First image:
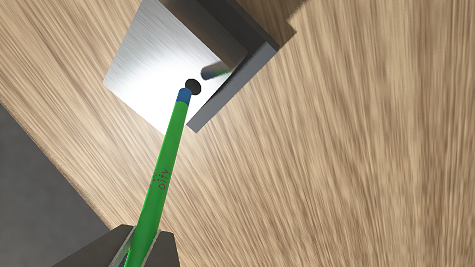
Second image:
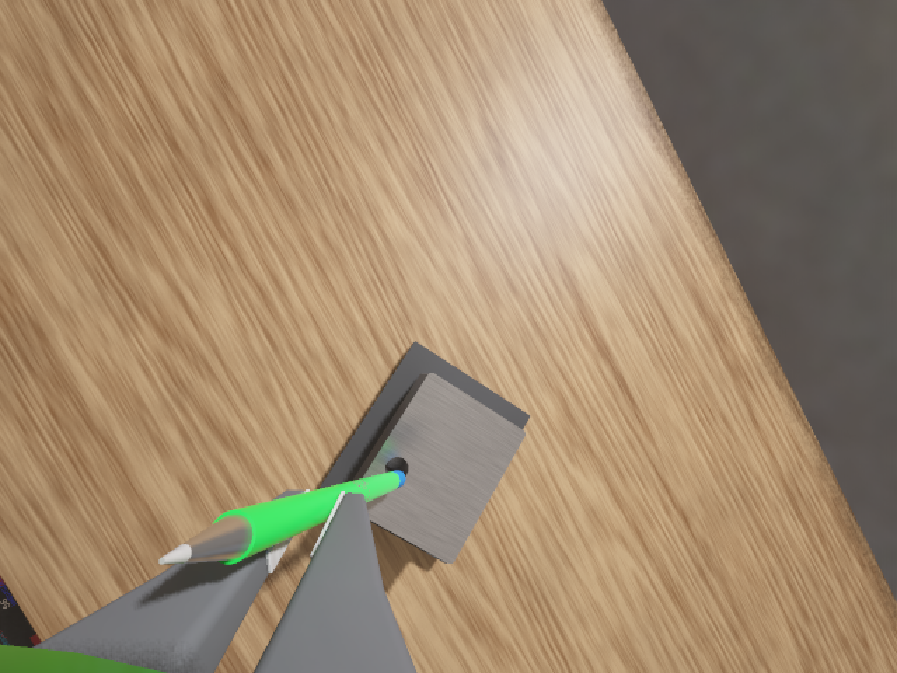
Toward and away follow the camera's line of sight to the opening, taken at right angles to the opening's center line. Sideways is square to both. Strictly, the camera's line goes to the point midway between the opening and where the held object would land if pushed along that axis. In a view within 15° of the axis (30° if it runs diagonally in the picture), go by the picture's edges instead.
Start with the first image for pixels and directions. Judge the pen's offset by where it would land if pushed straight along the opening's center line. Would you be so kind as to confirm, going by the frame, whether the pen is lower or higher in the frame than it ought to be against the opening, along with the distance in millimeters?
Higher, 1 mm
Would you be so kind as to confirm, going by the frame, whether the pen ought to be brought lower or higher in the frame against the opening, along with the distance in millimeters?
Lower, 1 mm
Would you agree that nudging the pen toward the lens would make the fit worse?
Yes
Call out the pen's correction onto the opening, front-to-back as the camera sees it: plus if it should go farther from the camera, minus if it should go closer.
+2 mm
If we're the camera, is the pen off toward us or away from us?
toward us
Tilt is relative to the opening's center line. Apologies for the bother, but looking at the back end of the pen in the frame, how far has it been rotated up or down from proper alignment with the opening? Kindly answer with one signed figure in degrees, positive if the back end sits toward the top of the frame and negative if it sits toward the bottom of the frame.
-19.0°
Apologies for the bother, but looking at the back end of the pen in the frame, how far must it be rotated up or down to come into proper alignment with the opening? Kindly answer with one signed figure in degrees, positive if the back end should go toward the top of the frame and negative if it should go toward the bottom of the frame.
+19.0°
